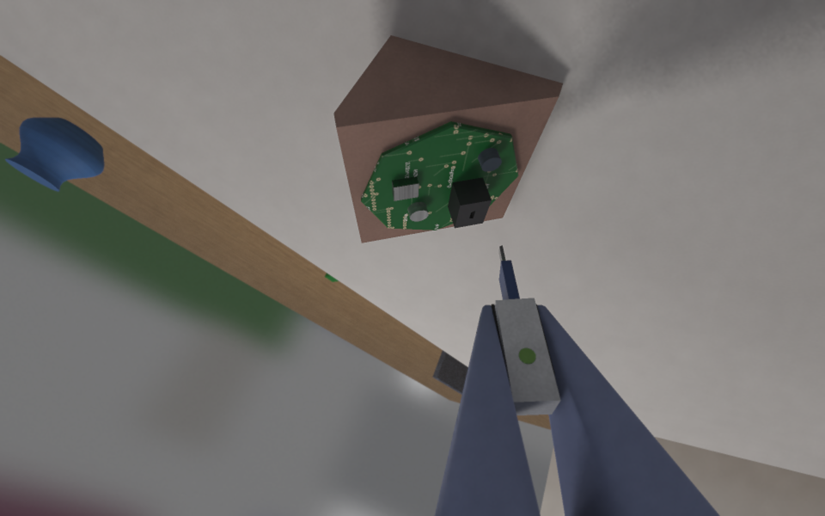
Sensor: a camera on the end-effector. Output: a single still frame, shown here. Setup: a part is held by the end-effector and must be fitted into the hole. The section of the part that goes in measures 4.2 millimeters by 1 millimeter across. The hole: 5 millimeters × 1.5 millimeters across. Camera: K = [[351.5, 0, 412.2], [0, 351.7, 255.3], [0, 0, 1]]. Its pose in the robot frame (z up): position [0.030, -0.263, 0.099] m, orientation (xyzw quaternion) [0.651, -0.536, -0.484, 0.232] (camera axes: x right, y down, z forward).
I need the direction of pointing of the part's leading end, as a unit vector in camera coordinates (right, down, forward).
[0.00, -0.77, 0.63]
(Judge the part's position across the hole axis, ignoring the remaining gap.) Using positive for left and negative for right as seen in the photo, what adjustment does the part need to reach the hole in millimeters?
+4.9 mm
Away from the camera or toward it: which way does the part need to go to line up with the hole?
toward
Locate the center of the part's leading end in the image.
x=500, y=249
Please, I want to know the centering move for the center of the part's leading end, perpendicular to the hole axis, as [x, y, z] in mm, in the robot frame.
[1.1, 4.5, 3.2]
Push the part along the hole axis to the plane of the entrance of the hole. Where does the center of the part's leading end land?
x=487, y=213
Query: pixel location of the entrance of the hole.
x=472, y=214
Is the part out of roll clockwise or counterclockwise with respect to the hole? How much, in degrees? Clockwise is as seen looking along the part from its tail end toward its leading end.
Hard to tell from this view: somewhere between 16 degrees clockwise and 20 degrees counterclockwise. A closer look or another angle would help.
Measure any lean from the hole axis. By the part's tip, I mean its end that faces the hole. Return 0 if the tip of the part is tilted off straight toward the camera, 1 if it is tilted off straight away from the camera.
1
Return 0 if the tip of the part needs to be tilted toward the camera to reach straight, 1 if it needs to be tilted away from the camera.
0
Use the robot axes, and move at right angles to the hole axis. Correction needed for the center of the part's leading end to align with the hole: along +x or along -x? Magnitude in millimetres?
+x, 1.1 mm
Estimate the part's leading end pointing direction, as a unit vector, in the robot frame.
[-0.19, 0.38, -0.90]
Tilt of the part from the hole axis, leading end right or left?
right
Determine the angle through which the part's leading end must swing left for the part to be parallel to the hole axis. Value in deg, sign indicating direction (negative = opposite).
7
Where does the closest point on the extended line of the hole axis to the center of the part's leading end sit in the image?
x=485, y=251
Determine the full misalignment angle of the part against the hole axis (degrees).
18 degrees
